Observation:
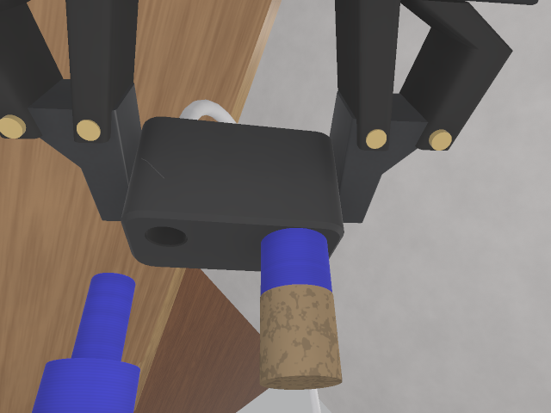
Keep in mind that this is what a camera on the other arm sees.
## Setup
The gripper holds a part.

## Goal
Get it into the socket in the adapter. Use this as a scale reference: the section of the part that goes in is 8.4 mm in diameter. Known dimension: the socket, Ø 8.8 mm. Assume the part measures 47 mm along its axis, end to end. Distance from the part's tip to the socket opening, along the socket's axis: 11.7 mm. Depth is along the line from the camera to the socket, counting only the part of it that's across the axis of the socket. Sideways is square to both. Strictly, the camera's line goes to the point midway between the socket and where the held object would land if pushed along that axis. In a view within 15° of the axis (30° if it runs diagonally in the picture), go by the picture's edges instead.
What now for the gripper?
Move the part 8.8 mm to the right. Then push it straight in.

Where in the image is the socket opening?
(166, 237)

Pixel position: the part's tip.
(114, 280)

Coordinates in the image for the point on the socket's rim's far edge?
(163, 245)

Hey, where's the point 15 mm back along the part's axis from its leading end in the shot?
(96, 358)

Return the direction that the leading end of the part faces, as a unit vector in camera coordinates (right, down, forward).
[-0.02, -0.83, 0.55]

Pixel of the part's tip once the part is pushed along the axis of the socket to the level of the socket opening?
(125, 230)

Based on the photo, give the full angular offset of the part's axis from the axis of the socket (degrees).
0°
